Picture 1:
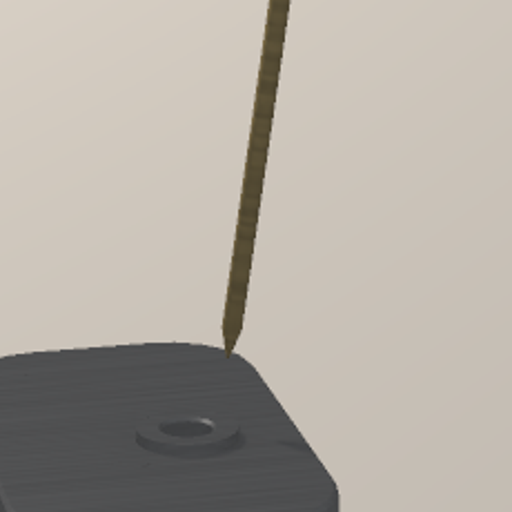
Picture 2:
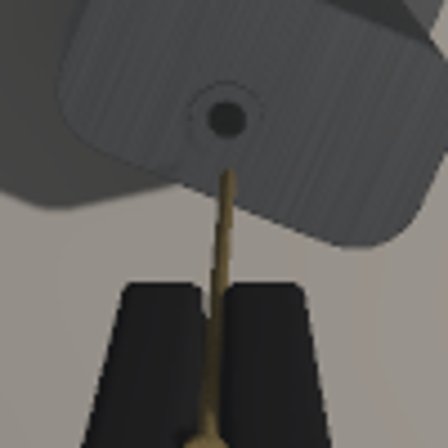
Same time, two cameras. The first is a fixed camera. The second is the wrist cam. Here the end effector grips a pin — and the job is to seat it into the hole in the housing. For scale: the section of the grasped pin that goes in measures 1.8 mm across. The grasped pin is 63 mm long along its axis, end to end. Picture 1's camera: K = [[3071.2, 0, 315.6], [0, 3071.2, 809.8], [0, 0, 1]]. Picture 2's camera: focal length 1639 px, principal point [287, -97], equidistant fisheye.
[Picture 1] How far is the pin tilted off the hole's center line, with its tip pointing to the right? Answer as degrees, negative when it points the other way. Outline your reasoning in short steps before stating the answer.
Tip at [227, 358]
30 mm back along its center line: [276, 22]
If it were straight, that would be at [222, 21]
The difference has a component of 54.7 px to the right
At about 11.67 px/mm, that's 54.7 / 11.67 = 4.7 mm
Its back end leans asin(4.7 / 30) = 9° that way, so its tip points to the left
=> -9
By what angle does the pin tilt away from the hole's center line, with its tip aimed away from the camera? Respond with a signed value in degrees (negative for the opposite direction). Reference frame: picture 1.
-3
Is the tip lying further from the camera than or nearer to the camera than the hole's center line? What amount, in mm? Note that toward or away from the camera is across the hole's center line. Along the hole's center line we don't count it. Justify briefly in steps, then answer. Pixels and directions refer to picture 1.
Picture 1: tip at [227, 358], hole at [187, 427]
Picture 2: tip at [228, 167], hole at [226, 120]
Let g be the gap along the axis, d the offset away from picture 1's camera, and s the offset to the right in picture 1
s ≈ 3.7 mm
In picture 1 it looks 6.1 mm out along the axis: 0.94 g + 0.34 d = 6.1
In picture 2 it looks -0.1 mm across the axis (right is positive): 0.79 d - 0.62 s = -0.1
Solving: g = 5.5 mm, d = 2.8 mm
=> 2.8 mm further
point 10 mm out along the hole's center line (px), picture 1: [185, 319]
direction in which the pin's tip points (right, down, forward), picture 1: [-0.15, 0.90, 0.40]
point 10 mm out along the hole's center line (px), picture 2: [227, 139]
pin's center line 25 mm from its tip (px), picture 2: [220, 261]
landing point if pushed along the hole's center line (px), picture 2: [227, 156]
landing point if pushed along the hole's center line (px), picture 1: [228, 415]
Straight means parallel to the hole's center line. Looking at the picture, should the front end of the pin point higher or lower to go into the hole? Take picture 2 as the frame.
lower
